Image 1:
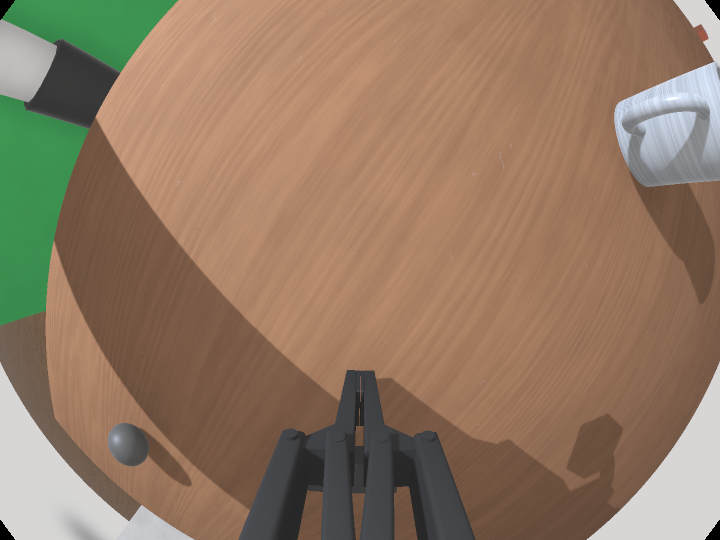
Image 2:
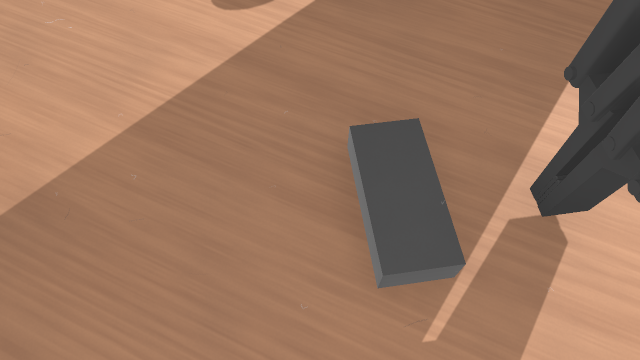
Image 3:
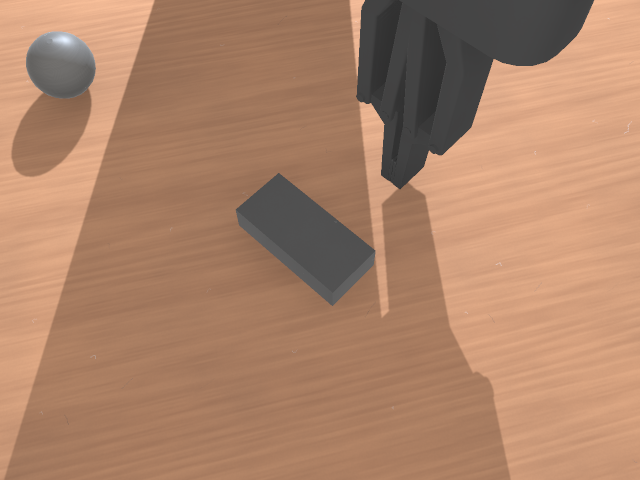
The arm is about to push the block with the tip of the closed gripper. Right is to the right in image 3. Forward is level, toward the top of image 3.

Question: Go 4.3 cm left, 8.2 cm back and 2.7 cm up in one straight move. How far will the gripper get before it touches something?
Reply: All the way
